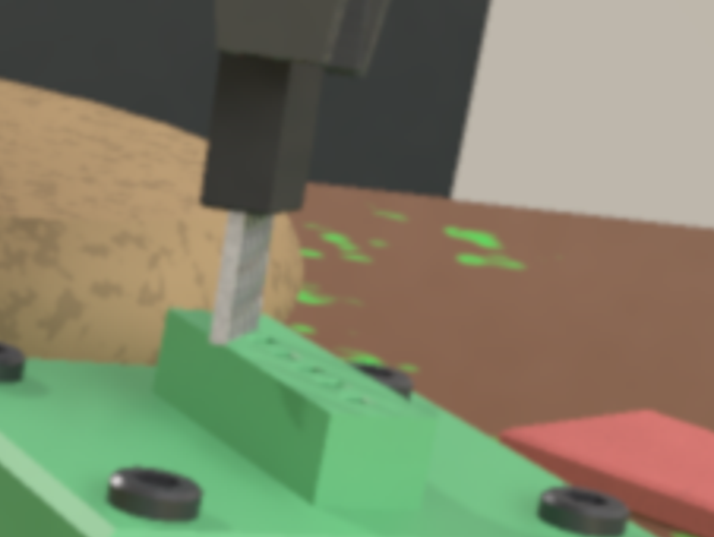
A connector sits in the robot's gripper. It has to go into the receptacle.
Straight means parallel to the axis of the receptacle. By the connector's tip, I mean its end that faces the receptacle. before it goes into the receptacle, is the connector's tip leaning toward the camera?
yes

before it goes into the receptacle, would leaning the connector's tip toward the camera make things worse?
yes

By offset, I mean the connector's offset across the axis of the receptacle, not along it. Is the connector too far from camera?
No

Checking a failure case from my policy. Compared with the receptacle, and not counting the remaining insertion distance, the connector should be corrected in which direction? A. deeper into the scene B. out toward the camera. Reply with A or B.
A

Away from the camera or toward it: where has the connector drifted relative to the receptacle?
Toward it

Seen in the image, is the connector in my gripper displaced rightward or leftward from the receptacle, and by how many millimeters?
Leftward, 4.3 mm

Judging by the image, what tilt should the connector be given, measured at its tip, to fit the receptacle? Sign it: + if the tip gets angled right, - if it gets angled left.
-2°
